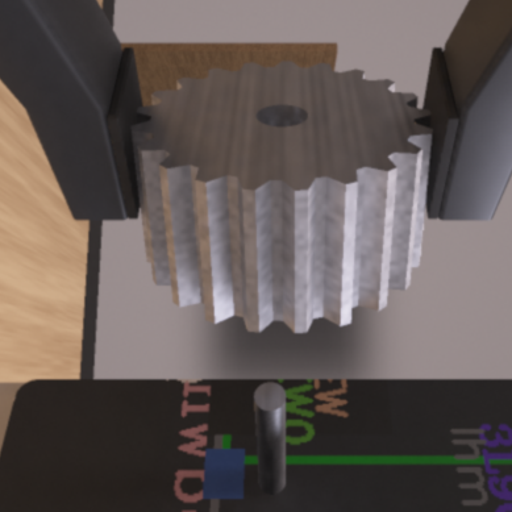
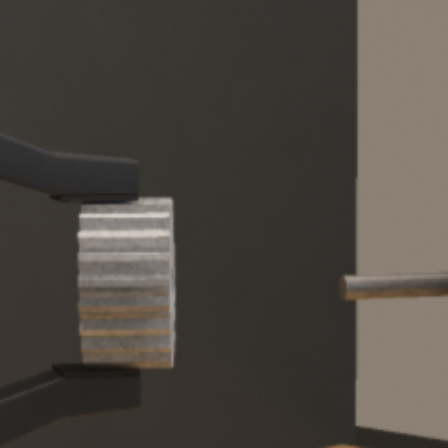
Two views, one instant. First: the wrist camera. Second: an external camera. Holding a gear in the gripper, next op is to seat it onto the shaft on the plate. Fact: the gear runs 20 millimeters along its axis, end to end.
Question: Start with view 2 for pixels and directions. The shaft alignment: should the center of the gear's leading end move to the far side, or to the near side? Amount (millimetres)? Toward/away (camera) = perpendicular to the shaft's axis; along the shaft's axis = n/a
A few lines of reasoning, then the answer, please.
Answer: View 2: leading end at [172, 282], shaft at [343, 287]
View 1: leading end at [283, 243], shaft at [270, 396]
Let g be the gap along the axis, d the offset away from view 2's camera, and s the offset downward in view 2
s ≈ -2.6 mm
In view 2 it looks 39.2 mm out along the axis: 0.95 g + 0.31 d = 39.2
In view 1 it looks 21.2 mm out along the axis: 0.48 g + 0.87 d - 0.07 s = 21.2
Solving: g = 40.7 mm, d = 1.7 mm
Final answer: 1.7 mm to the near side
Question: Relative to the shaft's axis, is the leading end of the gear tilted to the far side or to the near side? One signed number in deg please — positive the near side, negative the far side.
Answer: 16
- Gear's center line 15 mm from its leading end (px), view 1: [282, 151]
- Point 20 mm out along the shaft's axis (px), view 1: [268, 334]
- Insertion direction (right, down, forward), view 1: [0.00, 0.69, 0.73]
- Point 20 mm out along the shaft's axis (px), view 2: [261, 290]
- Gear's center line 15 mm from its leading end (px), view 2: [107, 283]
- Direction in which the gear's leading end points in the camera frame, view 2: [1.00, -0.01, -0.02]
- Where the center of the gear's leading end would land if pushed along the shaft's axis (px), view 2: [340, 277]
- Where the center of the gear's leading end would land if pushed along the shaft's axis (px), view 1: [283, 387]
